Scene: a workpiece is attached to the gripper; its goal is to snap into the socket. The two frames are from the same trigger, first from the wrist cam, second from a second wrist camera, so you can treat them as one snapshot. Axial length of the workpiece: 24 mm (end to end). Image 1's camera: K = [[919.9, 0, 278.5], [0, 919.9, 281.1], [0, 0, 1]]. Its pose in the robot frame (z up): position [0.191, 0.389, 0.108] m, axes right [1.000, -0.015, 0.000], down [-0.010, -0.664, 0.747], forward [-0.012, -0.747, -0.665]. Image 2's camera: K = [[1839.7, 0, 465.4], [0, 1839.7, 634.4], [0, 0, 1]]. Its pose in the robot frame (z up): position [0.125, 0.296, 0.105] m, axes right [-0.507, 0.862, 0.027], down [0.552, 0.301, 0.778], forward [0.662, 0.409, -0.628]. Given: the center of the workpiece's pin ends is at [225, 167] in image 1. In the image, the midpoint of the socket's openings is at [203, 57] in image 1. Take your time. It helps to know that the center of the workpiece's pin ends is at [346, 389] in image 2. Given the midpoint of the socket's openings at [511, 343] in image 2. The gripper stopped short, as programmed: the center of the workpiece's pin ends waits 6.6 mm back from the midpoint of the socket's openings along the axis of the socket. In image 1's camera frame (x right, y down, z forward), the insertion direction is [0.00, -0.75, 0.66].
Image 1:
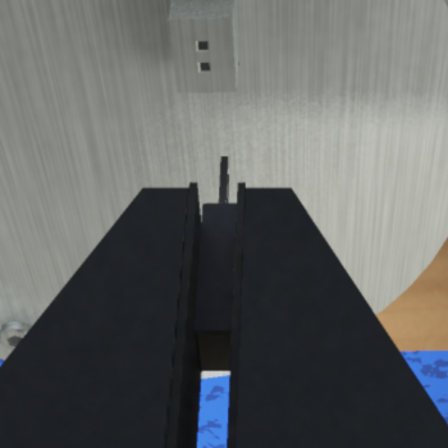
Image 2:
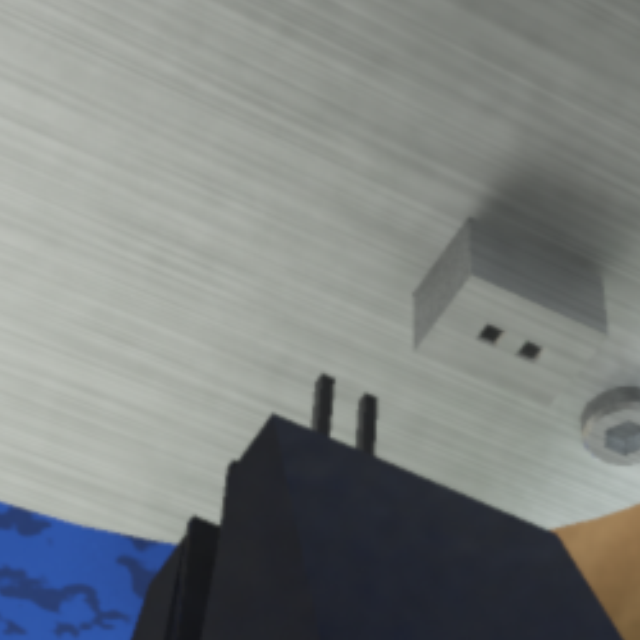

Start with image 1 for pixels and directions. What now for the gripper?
Swing the workpiece's rear end 2.3° toward the viewer, pivoting on its tip. Shift the workpiece 3.1 mm to the left and 8.8 mm toward the viewer. Then guide it straight in.

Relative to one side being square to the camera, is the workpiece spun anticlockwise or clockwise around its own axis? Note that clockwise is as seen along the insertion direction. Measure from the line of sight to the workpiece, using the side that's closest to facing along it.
Anticlockwise

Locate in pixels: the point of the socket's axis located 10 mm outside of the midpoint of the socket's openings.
[197, 118]

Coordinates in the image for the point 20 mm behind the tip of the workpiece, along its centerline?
[218, 320]

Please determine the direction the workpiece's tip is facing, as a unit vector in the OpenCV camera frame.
[0.00, -0.77, 0.63]

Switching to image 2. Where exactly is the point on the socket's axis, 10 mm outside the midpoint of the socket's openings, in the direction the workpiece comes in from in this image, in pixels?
[519, 474]

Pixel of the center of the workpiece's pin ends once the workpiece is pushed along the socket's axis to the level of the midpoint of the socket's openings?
[348, 305]

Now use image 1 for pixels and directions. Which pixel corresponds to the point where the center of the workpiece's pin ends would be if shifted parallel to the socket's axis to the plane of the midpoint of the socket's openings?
[227, 127]
